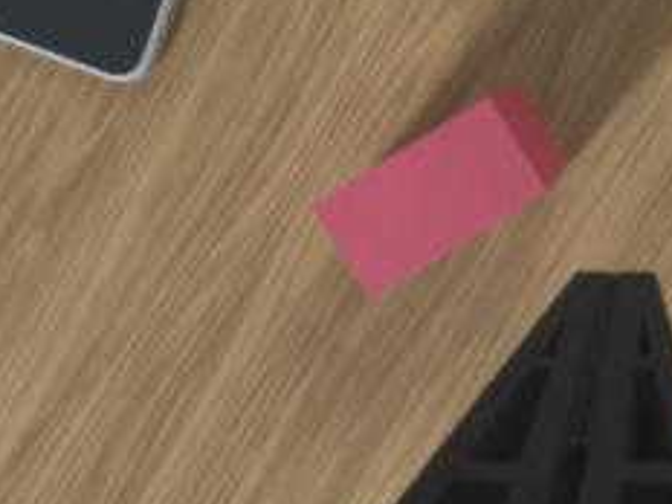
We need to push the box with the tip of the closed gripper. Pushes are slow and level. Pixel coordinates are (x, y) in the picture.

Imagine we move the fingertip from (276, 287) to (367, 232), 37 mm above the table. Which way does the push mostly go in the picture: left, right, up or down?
right

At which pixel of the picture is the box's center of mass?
(450, 183)

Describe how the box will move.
It slides along with almost no turn.
